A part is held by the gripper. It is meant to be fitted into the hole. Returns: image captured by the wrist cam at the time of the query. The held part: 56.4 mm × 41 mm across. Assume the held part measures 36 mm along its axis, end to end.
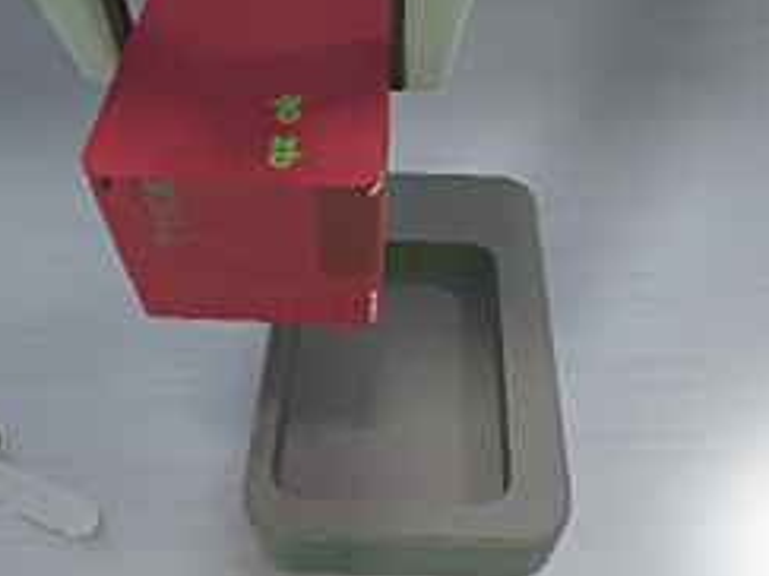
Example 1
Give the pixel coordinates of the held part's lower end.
(279, 194)

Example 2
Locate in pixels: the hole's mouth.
(395, 354)

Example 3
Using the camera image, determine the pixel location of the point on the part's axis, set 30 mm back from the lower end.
(263, 74)

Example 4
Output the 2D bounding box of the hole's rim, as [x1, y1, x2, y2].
[266, 237, 514, 505]

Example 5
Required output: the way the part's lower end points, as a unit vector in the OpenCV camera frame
[-0.03, 0.66, 0.75]

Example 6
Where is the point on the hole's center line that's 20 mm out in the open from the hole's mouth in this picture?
(396, 302)

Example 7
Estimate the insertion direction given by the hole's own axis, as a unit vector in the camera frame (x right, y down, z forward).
[-0.02, 0.67, 0.74]

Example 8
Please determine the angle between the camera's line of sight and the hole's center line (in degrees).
30°

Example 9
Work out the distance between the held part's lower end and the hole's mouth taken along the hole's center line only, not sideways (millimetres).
33.9 mm

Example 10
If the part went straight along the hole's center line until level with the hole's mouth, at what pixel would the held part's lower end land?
(295, 293)

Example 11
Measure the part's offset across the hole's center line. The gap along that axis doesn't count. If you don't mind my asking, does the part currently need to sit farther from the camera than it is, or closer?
closer

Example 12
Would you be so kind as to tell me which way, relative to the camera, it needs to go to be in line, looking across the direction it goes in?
Toward the camera

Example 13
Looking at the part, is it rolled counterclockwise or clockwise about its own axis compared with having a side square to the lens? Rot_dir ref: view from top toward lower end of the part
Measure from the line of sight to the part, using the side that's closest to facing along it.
clockwise

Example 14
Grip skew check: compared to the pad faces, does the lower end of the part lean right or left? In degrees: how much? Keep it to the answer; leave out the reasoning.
left, 1°

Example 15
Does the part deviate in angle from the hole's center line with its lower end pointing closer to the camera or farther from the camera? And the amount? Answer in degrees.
farther, 1°

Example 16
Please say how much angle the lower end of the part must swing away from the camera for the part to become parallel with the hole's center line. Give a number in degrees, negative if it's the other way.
-1

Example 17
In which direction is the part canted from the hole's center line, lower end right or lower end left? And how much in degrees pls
left, 1°

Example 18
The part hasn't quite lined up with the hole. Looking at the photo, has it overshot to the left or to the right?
It has overshot to the left.

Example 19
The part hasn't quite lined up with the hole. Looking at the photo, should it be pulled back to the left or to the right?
It should be pulled back to the right.
